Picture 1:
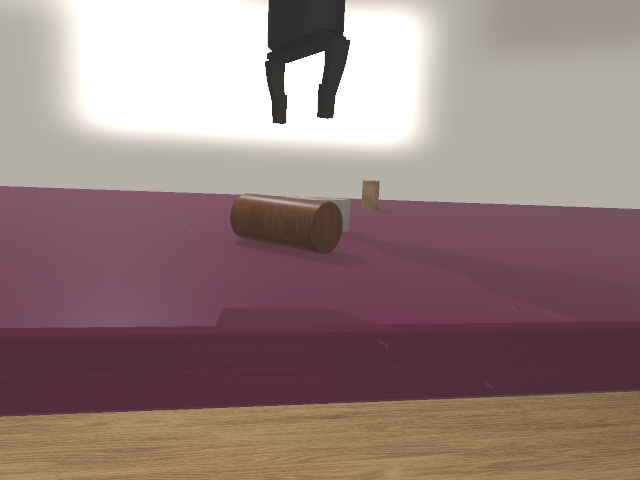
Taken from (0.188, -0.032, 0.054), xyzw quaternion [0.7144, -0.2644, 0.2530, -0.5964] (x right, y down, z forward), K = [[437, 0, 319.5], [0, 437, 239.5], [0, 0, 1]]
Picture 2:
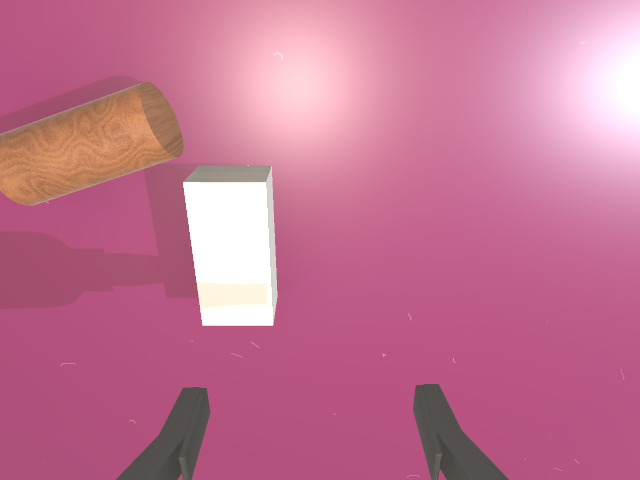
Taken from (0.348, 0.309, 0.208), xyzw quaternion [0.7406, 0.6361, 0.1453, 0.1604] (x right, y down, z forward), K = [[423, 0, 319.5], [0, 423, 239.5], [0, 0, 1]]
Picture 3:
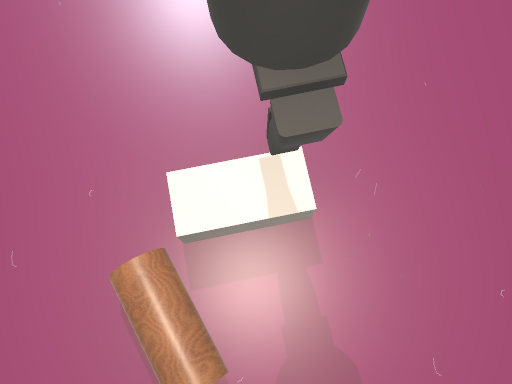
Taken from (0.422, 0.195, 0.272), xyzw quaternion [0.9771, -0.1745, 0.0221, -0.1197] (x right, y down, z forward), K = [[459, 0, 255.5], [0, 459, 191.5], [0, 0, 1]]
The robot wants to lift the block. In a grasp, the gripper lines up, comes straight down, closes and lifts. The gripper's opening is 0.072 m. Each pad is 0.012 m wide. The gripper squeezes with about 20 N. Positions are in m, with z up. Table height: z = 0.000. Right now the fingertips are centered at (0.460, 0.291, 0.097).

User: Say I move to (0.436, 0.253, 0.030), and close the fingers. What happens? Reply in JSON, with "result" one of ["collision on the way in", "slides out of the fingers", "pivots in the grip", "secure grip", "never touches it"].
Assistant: {"result": "never touches it"}

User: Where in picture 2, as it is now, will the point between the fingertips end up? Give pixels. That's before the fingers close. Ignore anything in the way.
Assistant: (226, 264)

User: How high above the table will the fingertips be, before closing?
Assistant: 0.030 m

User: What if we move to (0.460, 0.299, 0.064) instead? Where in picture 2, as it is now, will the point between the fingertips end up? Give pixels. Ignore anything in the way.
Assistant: (332, 336)

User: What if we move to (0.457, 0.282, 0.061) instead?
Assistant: (290, 330)

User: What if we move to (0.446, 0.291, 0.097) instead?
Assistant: (305, 367)

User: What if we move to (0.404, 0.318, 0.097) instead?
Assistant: (373, 246)
